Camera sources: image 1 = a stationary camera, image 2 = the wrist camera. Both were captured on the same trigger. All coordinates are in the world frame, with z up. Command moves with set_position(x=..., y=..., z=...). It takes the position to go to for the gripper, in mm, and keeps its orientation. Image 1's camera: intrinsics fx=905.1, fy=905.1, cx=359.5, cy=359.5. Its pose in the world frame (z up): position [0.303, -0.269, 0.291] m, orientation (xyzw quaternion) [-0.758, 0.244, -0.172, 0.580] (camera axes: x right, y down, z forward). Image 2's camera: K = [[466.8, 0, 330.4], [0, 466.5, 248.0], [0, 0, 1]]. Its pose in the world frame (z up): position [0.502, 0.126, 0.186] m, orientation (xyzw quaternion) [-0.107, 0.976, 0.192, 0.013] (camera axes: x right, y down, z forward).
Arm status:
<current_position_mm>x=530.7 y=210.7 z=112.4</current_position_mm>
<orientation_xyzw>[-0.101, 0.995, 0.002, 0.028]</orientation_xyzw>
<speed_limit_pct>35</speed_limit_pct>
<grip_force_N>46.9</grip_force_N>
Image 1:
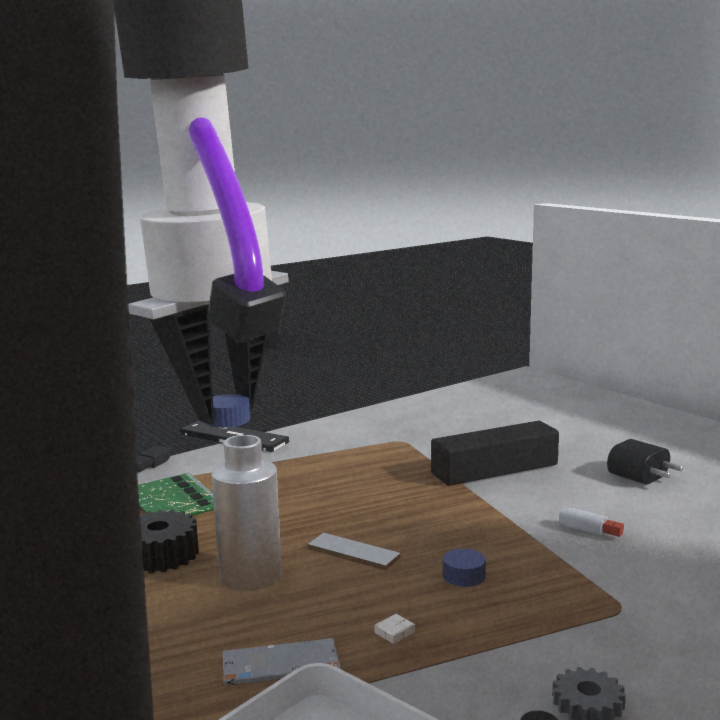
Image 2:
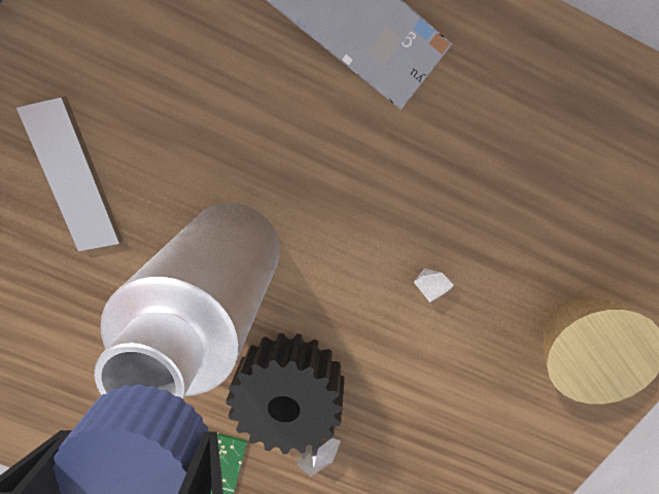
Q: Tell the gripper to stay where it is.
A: set_position(x=530.7, y=210.7, z=112.4)
